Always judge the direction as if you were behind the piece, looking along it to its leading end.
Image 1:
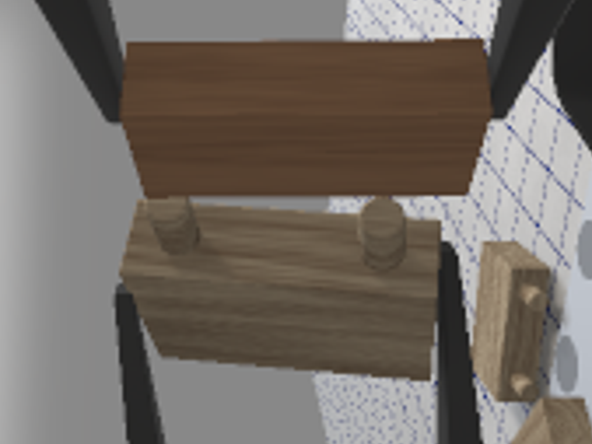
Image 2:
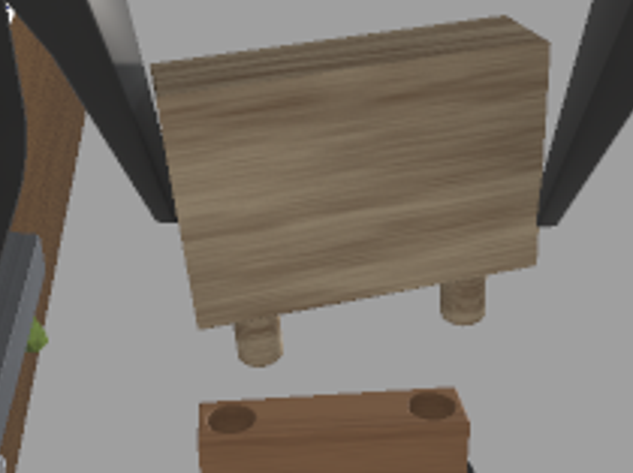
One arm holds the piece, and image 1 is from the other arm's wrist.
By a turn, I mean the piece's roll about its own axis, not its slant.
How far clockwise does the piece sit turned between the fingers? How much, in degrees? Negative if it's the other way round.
-15

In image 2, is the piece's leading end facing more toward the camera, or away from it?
away

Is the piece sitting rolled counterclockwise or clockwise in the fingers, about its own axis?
counterclockwise
